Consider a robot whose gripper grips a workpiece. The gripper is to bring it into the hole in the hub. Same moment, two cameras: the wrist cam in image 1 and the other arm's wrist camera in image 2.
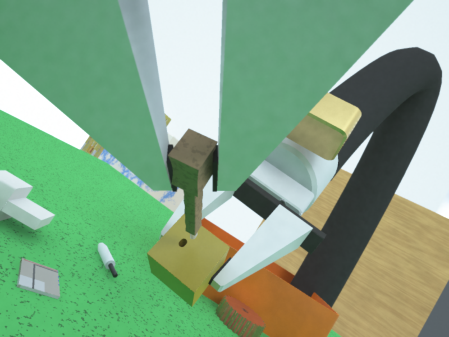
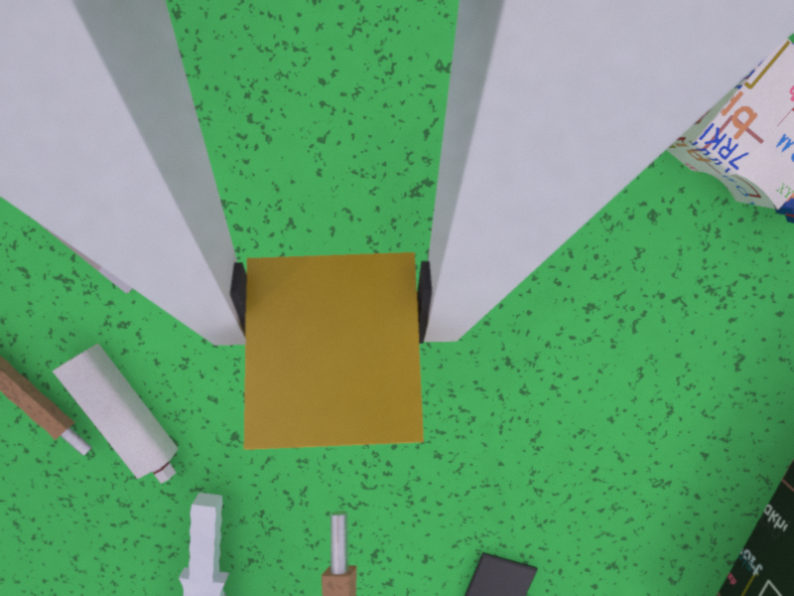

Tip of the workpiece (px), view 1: [193, 235]
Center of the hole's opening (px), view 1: [182, 242]
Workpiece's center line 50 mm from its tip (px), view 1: [193, 180]
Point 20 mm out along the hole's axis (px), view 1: [183, 226]
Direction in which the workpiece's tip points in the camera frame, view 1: [-0.08, 0.54, 0.84]
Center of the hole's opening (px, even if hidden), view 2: [315, 443]
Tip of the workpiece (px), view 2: [339, 513]
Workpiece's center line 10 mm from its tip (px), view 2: [339, 573]
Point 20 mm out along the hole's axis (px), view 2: [316, 559]
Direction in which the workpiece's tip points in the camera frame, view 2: [-0.02, -0.99, 0.16]
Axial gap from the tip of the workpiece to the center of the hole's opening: 12.1 mm
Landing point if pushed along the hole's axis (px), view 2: [337, 442]
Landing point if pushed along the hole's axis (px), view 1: [192, 244]
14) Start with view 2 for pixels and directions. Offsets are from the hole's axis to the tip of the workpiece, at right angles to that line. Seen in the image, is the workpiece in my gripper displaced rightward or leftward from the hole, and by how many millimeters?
Rightward, 4.1 mm
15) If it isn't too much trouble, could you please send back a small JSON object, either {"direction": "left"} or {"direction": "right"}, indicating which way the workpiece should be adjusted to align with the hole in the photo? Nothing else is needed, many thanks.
{"direction": "left"}
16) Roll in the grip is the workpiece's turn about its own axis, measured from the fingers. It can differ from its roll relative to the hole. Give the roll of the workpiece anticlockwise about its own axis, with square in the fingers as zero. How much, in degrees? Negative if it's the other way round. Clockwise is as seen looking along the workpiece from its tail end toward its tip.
-28.1
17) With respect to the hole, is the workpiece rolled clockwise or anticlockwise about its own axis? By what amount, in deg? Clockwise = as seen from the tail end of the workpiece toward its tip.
Anticlockwise, 9.5 deg
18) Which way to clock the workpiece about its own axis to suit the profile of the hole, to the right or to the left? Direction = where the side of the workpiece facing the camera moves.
Right
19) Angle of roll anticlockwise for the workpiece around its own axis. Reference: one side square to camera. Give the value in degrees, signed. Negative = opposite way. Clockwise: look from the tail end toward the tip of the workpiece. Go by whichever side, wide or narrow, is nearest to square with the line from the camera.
+14.7
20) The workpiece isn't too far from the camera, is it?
No, it isn't.
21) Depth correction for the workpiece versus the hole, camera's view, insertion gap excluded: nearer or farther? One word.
farther
